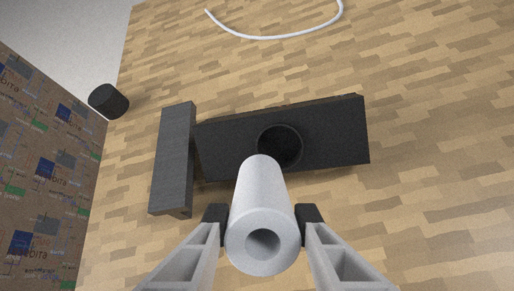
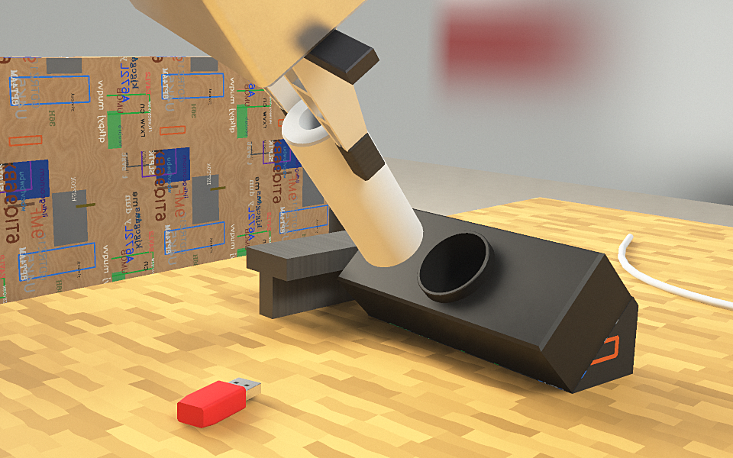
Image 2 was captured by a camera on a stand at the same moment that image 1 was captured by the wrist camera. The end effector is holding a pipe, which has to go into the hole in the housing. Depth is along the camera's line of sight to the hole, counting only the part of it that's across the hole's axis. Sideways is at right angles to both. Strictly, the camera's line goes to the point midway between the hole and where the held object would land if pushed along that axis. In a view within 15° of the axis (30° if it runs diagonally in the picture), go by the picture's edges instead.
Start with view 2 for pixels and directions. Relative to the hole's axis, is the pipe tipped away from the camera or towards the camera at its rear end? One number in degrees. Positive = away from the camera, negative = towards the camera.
-10
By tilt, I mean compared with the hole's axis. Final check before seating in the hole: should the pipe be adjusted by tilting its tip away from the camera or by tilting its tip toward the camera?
It should be adjusted by tilting its tip 10° toward the camera.
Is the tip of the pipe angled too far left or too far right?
Too far left
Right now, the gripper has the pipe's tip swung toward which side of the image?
Left
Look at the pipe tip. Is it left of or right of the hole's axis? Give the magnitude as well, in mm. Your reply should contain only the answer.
15.2 mm left
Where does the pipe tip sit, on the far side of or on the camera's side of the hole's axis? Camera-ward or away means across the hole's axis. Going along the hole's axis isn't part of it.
Far side
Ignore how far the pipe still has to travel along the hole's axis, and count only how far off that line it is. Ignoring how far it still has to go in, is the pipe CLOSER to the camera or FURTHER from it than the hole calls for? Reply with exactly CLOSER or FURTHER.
FURTHER
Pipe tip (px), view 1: (260, 175)
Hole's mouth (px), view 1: (279, 147)
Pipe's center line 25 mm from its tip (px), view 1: (260, 188)
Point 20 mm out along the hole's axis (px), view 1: (276, 155)
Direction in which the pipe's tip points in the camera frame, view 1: [0.00, -0.21, 0.98]
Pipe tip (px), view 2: (392, 240)
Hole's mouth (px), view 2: (452, 262)
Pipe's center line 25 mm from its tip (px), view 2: (371, 206)
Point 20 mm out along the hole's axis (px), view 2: (431, 235)
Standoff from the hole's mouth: 26.3 mm
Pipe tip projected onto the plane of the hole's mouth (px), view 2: (420, 274)
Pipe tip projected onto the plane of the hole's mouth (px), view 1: (265, 162)
